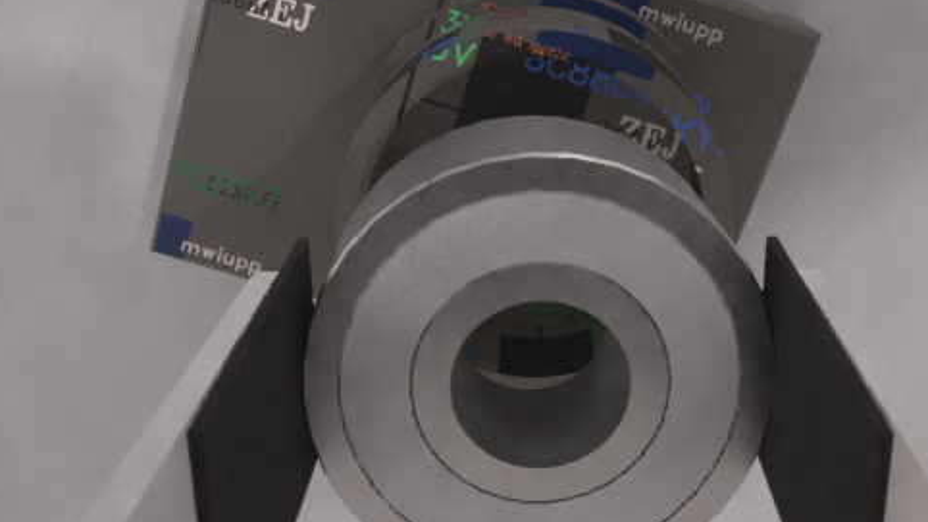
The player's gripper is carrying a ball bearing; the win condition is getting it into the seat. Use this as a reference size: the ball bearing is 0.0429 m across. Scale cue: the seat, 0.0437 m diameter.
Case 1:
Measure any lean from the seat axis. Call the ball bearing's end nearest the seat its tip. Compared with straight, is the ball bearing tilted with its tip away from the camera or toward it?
It's tilted with its tip away from the camera.
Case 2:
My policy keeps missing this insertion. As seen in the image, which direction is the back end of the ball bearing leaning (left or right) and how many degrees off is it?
Right, 3 degrees
